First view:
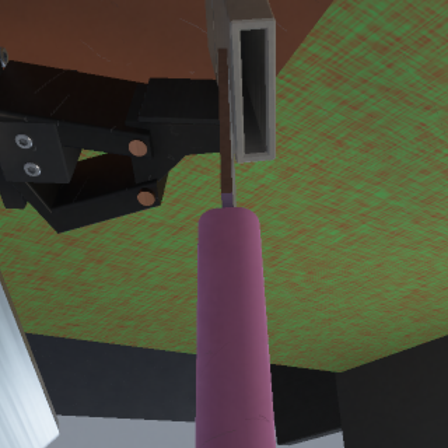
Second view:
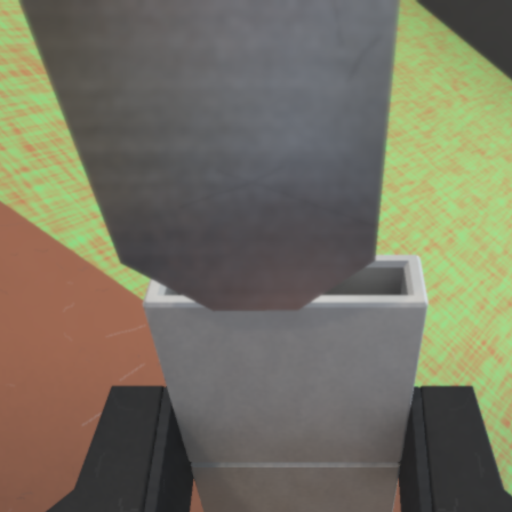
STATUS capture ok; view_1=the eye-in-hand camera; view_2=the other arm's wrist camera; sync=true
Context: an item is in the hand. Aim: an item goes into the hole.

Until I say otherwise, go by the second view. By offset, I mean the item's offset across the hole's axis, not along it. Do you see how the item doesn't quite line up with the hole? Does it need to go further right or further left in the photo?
It needs to go further right.
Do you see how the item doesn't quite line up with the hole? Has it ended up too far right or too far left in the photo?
It's ended up too far left.
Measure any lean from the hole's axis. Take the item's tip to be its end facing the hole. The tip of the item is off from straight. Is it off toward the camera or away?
away
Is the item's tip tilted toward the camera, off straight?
No.
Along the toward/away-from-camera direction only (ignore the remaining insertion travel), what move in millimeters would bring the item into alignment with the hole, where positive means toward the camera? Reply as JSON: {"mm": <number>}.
{"mm": -6}
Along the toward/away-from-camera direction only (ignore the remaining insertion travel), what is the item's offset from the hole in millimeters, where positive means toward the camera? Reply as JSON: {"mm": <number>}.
{"mm": 6}
